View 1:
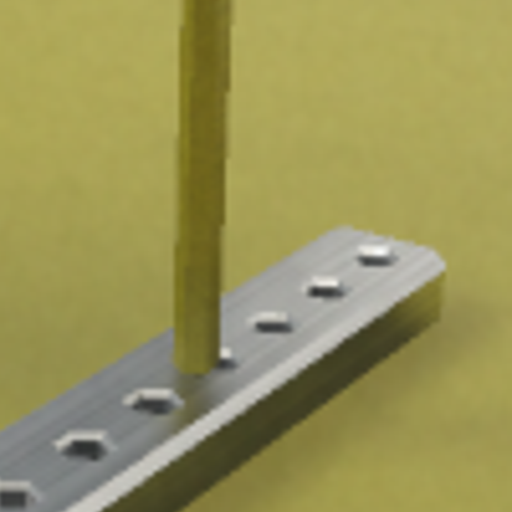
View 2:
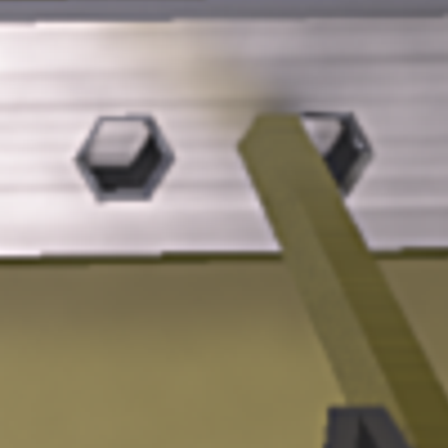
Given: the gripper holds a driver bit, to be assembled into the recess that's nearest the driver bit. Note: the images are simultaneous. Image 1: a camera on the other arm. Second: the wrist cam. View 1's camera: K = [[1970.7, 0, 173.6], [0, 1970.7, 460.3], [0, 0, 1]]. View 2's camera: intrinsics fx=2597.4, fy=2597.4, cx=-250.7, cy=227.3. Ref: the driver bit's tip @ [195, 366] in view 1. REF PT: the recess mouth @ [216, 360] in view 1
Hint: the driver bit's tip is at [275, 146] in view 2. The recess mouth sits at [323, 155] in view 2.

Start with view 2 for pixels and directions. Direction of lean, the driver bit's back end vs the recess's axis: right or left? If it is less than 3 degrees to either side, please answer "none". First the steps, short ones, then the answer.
Tip at [275, 146]
30 mm back along its center line: [349, 300]
If it were straight, that would be at [386, 285]
The difference has a component of 35.5 px left
At about 16.57 px/mm, that's 35.5 / 16.57 = 2.1 mm
Its back end leans asin(2.1 / 30) = 4° that way, so its tip points right
Answer: left

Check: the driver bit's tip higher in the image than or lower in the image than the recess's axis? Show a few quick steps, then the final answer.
Tip at [275, 146], recess at [323, 155]
Gap along the axis ≈ 0.3 mm
Pushed straight in, it lands at [274, 144]
Its miss has a component of 11.1 px up in the image
Scale that way ≈ 13.55 px/mm
Offset = 11.1 / 13.55 = 0.8 mm
Answer: higher

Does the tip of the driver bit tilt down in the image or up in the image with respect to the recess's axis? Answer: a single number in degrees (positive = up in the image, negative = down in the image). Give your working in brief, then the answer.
Tip at [275, 146]
30 mm back along its center line: [349, 300]
If it were straight, that would be at [386, 285]
The difference has a component of 14.9 px down in the image
At about 15.79 px/mm, that's 14.9 / 15.79 = 0.9 mm
Its back end leans asin(0.9 / 30) = 2° that way, so its tip points up in the image
Answer: 2

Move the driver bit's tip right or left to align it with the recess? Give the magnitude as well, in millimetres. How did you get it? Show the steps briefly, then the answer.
Tip at [275, 146], recess at [323, 155]
Gap along the axis ≈ 0.3 mm
Pushed straight in, it lands at [274, 144]
Its miss has a component of 50.3 px left
Scale that way ≈ 13.99 px/mm
Offset = 50.3 / 13.99 = 3.6 mm
Answer: right, 3.6 mm

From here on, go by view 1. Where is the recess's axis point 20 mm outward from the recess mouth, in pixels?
[223, 209]

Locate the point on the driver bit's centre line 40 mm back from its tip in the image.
[205, 57]

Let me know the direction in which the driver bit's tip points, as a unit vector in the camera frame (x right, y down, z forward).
[-0.02, 0.84, 0.54]

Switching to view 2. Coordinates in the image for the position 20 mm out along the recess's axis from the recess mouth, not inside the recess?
[398, 243]

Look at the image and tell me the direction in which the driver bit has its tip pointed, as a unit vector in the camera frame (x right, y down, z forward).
[0.04, -0.34, 0.94]

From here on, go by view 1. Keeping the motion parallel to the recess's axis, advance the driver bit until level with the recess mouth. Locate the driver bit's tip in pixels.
[195, 368]
